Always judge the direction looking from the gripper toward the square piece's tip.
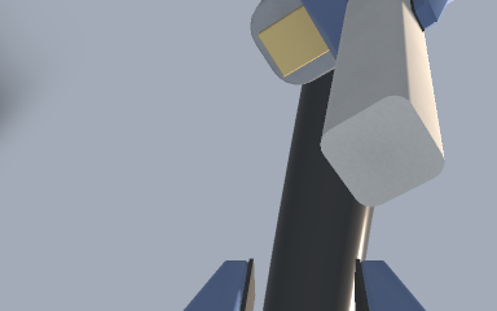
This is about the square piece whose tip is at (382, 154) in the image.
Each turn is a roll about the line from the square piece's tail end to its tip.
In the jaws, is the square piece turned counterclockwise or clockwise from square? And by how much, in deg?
clockwise, 2°
